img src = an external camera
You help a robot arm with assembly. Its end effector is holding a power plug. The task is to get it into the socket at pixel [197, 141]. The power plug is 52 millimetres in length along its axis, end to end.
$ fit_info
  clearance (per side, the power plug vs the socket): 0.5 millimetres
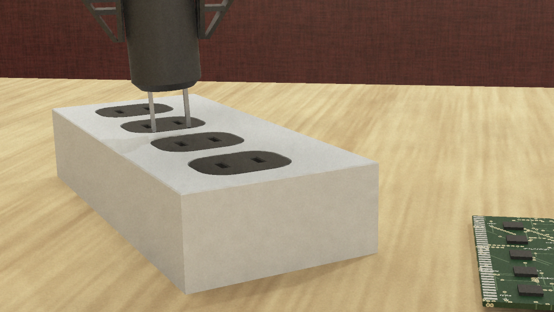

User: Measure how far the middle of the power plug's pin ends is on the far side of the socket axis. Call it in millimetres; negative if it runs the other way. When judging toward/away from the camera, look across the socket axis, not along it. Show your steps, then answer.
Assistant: Tip at (171, 128), socket at (197, 141)
Gap along the axis ≈ 2.7 mm
Pushed straight in, it lands at (171, 135)
Its miss has a component of 7.2 px further from the camera
Scale that way ≈ 0.61 px/mm
Offset = 7.2 / 0.61 = 11.8 mm
So: 11.8

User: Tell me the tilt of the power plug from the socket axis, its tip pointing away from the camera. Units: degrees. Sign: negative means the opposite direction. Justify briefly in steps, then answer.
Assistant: If it were straight, the power plug would be seen about 78° from end-on
It's seen about 78° from end-on
Its rear end leans 78 - 78 = 0°
So: 0

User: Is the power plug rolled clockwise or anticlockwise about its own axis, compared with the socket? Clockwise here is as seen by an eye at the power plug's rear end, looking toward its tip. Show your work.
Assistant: Across its tip, its midline runs from (151, 130) to (190, 126)
Matched to the socket, that would run from (153, 131) to (189, 125)
So it's rolled about 17° clockwise
So: Clockwise

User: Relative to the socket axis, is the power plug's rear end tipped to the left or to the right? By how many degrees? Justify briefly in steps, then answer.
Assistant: Tip at (171, 128)
30 mm back along its center line: (163, 46)
If it were straight, that would be at (167, 46)
The difference has a component of 4.1 px to the left
At about 2.81 px/mm, that's 4.1 / 2.81 = 1.5 mm
Its rear end leans asin(1.5 / 30) = 3° that way, so its tip points to the right
So: Left, 3°
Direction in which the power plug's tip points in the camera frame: [0.07, 0.96, 0.26]
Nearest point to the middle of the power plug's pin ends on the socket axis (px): (197, 134)
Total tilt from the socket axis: 3°
